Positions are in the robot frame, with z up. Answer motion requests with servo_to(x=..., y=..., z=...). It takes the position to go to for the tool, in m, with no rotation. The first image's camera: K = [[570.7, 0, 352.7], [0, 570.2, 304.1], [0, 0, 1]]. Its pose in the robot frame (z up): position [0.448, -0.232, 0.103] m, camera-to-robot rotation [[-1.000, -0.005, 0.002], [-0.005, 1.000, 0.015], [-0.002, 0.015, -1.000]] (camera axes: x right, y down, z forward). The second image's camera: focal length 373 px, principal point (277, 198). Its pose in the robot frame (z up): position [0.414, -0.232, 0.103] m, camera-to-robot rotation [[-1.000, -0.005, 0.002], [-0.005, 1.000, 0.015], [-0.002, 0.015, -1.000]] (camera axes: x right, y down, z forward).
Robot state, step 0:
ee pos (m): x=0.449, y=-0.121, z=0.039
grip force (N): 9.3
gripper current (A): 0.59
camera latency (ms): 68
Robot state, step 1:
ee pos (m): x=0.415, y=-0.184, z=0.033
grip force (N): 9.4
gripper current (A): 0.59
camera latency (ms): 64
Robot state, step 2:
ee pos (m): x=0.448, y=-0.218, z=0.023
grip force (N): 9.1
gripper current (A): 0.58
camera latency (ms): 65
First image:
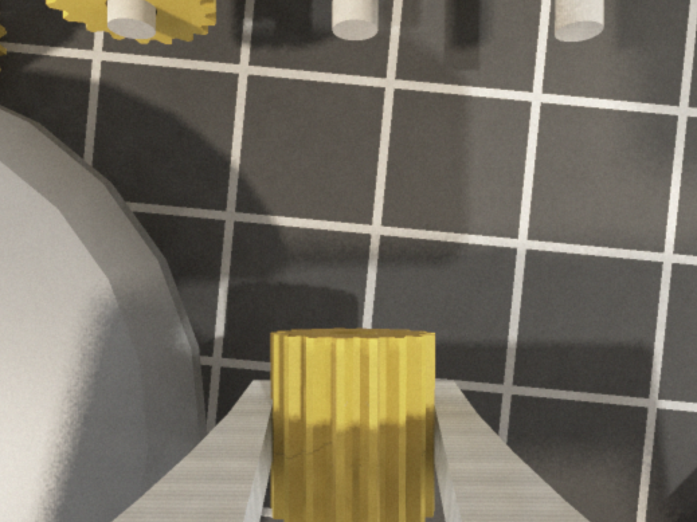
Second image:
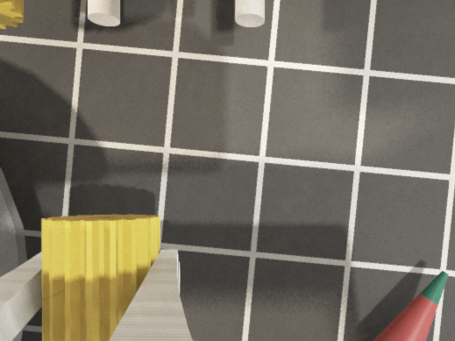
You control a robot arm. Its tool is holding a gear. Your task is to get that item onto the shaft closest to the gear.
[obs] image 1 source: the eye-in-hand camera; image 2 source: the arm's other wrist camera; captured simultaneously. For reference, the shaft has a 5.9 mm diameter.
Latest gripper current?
0.58 A

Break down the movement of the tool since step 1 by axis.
x=0.033, y=-0.034, z=-0.010

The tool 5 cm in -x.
servo_to(x=0.398, y=-0.218, z=0.023)

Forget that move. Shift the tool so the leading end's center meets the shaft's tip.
servo_to(x=0.448, y=-0.257, z=0.023)
